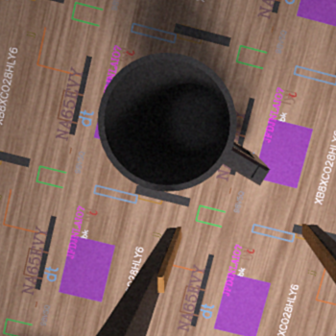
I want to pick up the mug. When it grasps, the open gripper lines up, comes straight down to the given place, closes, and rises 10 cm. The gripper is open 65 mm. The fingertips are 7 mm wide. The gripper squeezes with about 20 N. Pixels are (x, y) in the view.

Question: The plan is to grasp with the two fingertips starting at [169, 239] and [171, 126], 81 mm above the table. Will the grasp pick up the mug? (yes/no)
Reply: yes
